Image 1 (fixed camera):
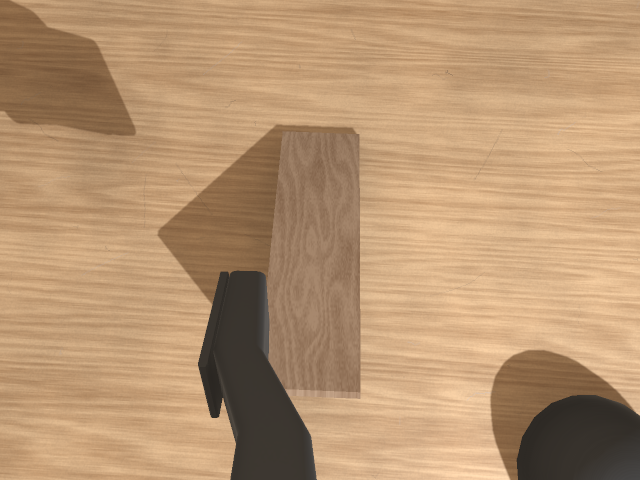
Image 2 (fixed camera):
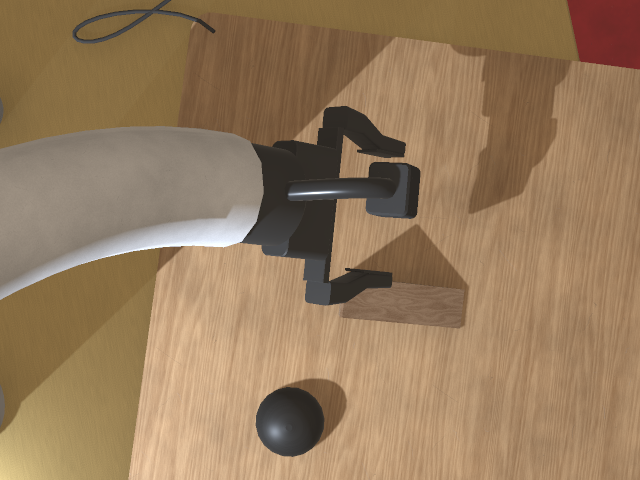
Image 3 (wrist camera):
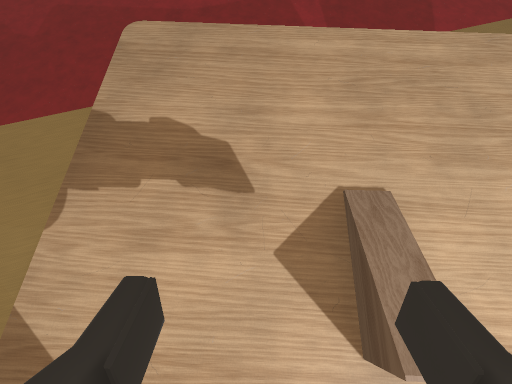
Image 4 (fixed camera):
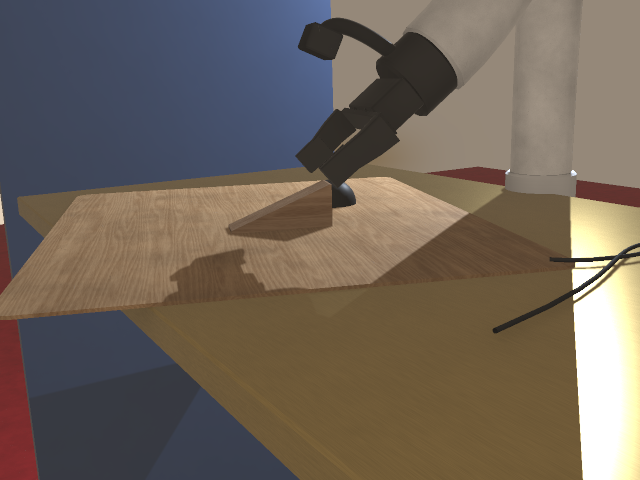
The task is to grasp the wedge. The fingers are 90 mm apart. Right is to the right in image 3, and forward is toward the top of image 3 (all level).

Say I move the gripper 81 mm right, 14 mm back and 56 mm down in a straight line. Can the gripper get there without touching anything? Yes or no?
No
